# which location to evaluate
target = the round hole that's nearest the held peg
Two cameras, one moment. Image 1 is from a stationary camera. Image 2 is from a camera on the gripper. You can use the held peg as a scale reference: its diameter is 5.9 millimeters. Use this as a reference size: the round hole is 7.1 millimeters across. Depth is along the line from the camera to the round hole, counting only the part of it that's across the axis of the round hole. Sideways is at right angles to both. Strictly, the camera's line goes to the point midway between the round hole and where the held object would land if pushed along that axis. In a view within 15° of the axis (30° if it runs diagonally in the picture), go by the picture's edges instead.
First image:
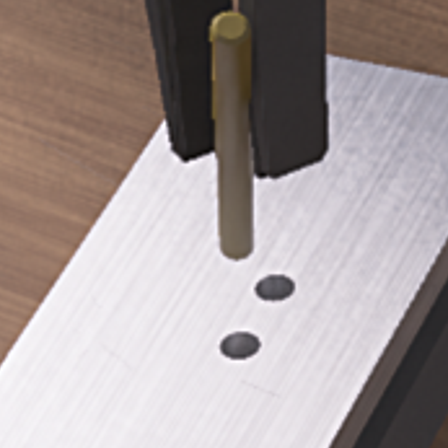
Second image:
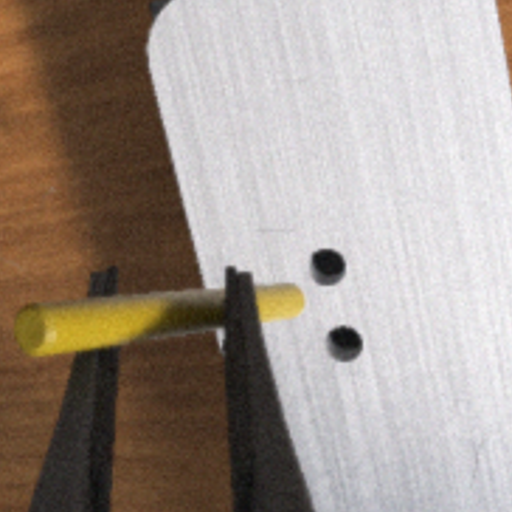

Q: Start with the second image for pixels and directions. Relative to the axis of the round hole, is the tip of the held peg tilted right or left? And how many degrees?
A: right, 20.3°
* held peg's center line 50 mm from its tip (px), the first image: (232, 89)
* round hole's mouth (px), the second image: (326, 267)
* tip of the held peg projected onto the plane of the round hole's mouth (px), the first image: (254, 354)
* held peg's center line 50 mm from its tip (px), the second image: (122, 319)
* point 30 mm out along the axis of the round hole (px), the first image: (216, 209)
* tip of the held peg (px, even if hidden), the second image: (290, 300)
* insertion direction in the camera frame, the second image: [0.23, -0.29, 0.93]
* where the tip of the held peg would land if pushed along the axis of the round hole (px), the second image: (307, 264)
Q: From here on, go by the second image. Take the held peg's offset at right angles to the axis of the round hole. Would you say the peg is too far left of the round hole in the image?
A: Yes
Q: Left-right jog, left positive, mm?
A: -3.2 mm
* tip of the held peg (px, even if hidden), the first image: (236, 247)
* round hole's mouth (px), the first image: (240, 345)
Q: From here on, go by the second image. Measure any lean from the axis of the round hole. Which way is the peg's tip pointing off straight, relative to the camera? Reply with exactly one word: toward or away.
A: away
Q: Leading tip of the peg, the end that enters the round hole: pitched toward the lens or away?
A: Away
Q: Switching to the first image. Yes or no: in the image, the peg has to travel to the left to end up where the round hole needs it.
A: Yes
